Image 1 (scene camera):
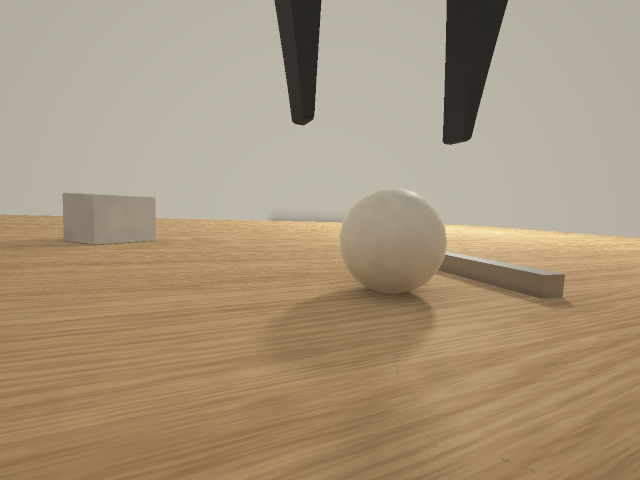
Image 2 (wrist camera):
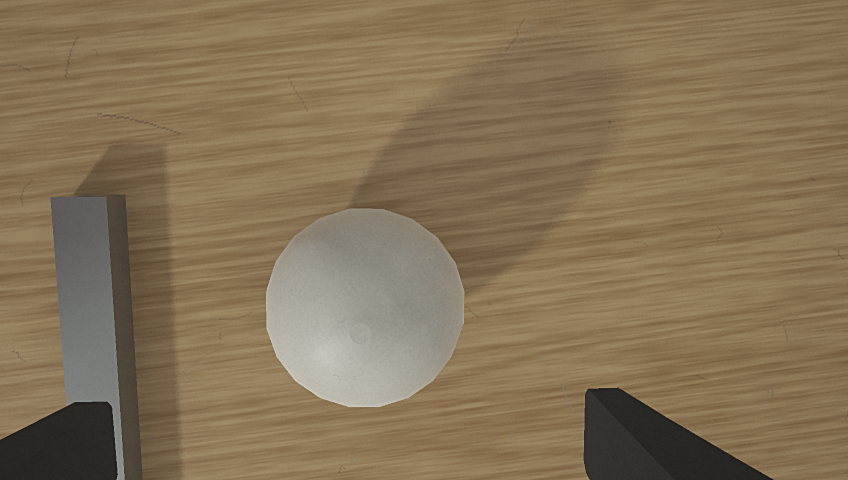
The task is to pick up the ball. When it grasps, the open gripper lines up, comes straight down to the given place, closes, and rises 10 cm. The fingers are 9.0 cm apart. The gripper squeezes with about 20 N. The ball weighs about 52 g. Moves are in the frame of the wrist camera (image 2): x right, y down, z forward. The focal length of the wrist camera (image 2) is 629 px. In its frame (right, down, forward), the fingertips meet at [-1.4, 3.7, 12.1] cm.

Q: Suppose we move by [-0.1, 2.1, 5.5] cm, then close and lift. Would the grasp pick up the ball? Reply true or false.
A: false

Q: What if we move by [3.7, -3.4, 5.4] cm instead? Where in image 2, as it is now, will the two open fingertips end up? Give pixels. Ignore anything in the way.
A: [344, 253] and [666, 247]

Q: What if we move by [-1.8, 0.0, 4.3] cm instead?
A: [127, 388] and [476, 379]

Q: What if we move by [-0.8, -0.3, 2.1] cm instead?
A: [127, 399] and [527, 388]
